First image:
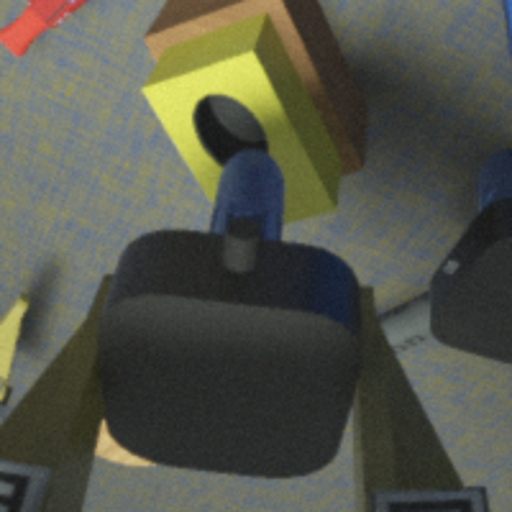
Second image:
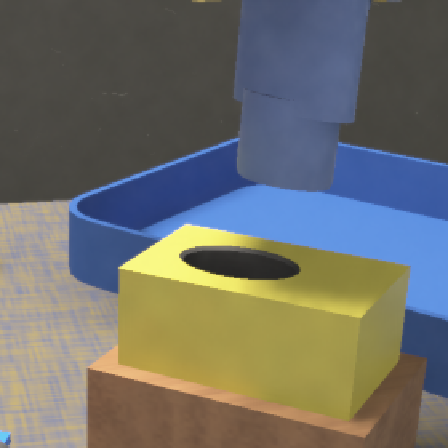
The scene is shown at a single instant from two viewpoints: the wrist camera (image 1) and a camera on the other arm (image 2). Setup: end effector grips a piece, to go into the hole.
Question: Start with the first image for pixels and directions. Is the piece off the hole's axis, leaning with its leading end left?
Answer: yes

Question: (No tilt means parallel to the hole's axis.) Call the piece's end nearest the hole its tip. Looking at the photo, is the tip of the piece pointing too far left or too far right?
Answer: It's pointing too far left.

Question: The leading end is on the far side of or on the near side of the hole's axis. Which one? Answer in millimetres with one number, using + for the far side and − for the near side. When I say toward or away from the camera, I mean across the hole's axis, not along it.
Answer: 0.7

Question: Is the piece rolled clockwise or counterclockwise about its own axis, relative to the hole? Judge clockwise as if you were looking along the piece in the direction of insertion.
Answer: clockwise

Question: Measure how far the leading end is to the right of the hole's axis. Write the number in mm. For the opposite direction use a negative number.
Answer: 8.8

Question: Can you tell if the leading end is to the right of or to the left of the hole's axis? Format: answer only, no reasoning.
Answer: right

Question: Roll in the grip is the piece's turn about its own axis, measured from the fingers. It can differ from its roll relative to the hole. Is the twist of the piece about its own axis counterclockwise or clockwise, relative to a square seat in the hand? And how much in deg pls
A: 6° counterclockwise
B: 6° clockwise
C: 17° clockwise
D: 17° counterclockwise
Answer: B

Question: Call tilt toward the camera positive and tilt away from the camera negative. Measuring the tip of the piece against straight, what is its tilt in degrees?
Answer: -4°

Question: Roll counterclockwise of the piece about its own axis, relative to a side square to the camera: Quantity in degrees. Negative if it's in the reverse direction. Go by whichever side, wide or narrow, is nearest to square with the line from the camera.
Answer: 1

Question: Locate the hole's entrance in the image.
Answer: (230, 135)

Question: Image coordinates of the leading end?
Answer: (251, 189)

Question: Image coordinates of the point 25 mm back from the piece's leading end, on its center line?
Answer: (242, 258)

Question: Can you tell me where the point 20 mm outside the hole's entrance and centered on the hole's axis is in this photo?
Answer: (214, 183)

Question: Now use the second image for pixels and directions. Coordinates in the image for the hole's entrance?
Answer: (239, 262)

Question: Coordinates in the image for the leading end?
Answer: (283, 179)

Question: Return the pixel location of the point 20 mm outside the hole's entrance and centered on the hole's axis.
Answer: (244, 170)

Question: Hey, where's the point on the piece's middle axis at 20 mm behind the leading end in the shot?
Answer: (293, 81)

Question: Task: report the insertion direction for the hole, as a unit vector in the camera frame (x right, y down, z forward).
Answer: [0.00, 0.89, 0.46]

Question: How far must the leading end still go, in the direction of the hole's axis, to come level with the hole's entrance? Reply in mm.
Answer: 17.5 mm

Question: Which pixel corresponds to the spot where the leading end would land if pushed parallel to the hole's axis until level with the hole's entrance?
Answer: (277, 258)

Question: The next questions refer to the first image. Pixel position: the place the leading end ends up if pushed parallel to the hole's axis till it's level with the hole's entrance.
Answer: (262, 147)

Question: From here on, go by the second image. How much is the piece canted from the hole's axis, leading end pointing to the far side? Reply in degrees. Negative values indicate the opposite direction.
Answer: -6
